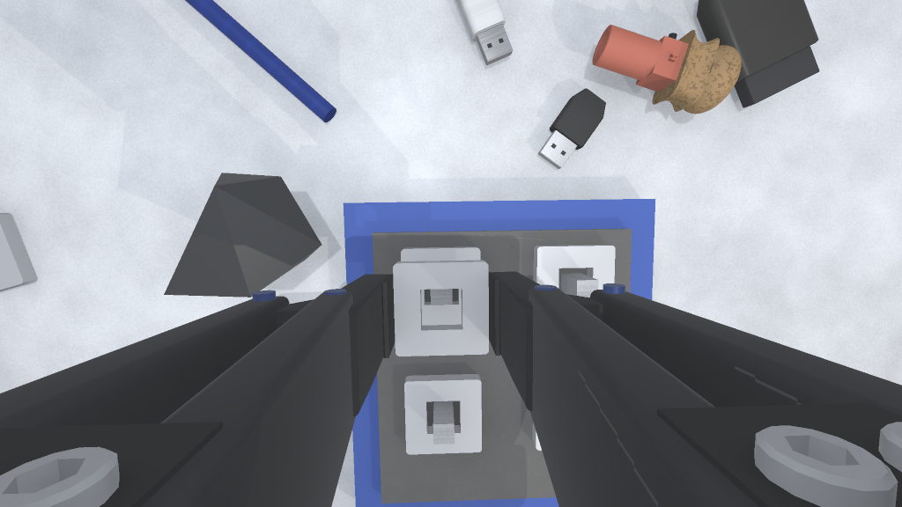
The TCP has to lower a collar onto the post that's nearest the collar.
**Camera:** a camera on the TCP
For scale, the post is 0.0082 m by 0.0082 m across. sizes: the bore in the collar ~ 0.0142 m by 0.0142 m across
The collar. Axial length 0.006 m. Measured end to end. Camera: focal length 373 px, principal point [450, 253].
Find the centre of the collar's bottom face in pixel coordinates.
[441, 305]

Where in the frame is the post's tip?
[441, 293]

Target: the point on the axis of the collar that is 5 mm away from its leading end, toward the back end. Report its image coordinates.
[441, 308]

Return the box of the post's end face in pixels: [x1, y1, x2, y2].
[430, 282, 452, 304]

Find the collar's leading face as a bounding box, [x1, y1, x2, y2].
[394, 259, 486, 350]

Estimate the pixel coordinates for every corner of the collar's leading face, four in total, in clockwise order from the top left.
[394, 261], [486, 259], [486, 348], [397, 350]

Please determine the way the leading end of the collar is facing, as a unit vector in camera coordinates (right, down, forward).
[-0.03, -0.09, 1.00]

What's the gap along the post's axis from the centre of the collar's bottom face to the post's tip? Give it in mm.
Unclear from nearly end-on: roughly 0 to 13 mm. A look from the side would settle it.

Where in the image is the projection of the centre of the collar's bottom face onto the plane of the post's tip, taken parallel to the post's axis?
[441, 301]

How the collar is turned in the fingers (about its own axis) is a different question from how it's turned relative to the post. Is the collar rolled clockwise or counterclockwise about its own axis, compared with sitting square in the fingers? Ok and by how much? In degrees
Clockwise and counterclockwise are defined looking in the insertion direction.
0 degrees

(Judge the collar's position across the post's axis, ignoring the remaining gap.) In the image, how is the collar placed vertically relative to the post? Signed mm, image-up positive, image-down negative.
-2.8 mm

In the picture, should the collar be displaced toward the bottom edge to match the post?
No

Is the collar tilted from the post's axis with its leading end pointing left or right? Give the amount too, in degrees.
0 degrees
